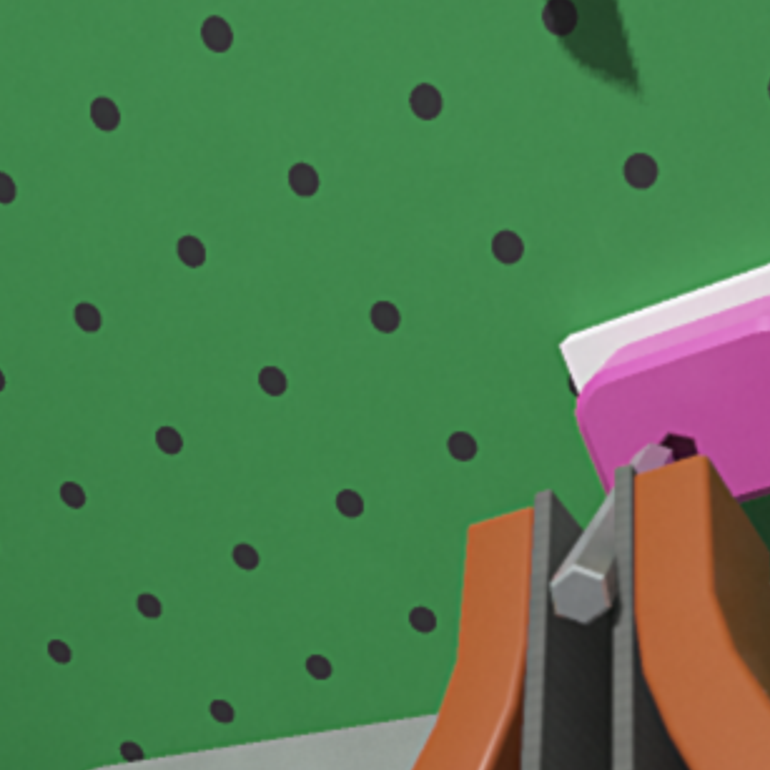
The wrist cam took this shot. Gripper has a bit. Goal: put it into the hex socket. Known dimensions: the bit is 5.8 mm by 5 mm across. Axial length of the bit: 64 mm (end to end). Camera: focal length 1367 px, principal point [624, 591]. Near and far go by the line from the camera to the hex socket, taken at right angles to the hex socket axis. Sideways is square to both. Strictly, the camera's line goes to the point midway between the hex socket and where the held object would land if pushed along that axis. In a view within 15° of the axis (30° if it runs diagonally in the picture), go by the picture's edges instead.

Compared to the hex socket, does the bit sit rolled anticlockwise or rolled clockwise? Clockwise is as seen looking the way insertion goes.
clockwise
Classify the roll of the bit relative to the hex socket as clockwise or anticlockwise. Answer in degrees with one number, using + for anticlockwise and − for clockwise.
-10
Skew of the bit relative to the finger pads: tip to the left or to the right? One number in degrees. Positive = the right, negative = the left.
-9
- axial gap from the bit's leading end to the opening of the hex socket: 11.4 mm
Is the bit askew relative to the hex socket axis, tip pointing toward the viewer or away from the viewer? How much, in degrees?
10 degrees away
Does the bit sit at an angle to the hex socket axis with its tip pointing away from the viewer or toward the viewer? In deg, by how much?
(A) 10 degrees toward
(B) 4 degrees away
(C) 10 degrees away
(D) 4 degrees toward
C
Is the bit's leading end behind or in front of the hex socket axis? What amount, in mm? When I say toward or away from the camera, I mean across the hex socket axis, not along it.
2.0 mm in front
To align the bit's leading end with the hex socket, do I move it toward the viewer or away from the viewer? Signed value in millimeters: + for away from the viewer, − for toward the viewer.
+2.0
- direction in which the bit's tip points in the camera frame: [0.13, -0.27, 0.95]
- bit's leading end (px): [655, 463]
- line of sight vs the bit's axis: 12 degrees
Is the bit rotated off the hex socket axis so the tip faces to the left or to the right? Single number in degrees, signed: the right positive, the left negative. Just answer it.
-1
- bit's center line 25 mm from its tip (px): [632, 502]
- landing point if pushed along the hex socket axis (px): [671, 436]
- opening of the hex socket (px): [677, 456]
